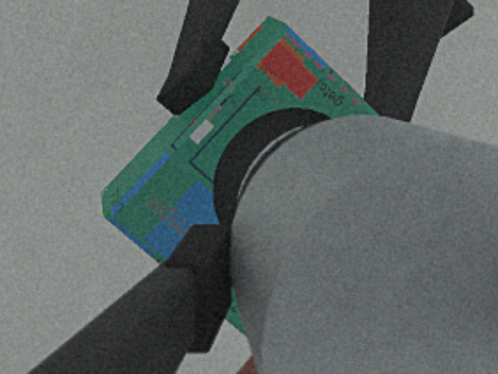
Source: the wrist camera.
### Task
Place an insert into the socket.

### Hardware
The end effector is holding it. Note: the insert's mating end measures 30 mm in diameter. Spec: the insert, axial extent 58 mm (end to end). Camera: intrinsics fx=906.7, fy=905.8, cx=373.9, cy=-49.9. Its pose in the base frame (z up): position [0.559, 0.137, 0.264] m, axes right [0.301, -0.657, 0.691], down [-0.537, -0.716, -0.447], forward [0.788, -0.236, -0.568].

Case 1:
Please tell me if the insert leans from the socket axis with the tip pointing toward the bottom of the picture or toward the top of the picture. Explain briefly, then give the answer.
Tip at (319, 207)
50 mm back along its center line: (425, 309)
If it were straight, that would be at (424, 326)
The difference has a component of 17.0 px toward the top of the picture
At about 8.06 px/mm, that's 17.0 / 8.06 = 2.1 mm
Its rear end leans asin(2.1 / 50) = 2° that way, so its tip points toward the bottom of the picture
Answer: Down

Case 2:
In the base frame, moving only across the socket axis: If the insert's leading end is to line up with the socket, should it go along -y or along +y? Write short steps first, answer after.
Move right ≈ 0.9 mm, along [0.54, -0.69, 0.48]
Move toward the bottom of the picture ≈ 3.3 mm, along [-0.52, -0.72, -0.46]
y: 0.9 × -0.69 + 3.3 × -0.72 = -3.0 mm
Answer: -y

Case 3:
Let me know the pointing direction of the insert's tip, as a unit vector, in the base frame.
[0.64, -0.03, -0.77]

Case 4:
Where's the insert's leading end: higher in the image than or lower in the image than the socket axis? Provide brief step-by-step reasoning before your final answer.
Tip at (319, 207), socket at (290, 185)
Gap along the axis ≈ 26.0 mm
Pushed straight in, it lands at (286, 169)
Its miss has a component of 16.0 px toward the top of the picture
Scale that way ≈ 4.9 px/mm
Offset = 16.0 / 4.9 = 3.3 mm
Answer: Higher

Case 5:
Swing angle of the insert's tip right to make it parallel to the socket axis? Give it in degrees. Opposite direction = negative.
0

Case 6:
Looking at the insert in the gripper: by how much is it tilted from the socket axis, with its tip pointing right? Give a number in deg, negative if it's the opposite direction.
0

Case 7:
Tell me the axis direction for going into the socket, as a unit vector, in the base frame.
[0.67, 0.00, -0.75]

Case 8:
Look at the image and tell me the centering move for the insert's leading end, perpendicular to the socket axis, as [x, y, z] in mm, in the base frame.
[-1.2, -3.0, -1.1]

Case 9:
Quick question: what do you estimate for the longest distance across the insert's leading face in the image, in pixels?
168

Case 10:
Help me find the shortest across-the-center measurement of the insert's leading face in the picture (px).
152

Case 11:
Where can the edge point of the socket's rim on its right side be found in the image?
(364, 178)

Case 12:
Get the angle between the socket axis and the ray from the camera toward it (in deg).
20

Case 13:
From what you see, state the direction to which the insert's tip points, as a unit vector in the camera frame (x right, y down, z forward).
[-0.32, 0.02, 0.95]
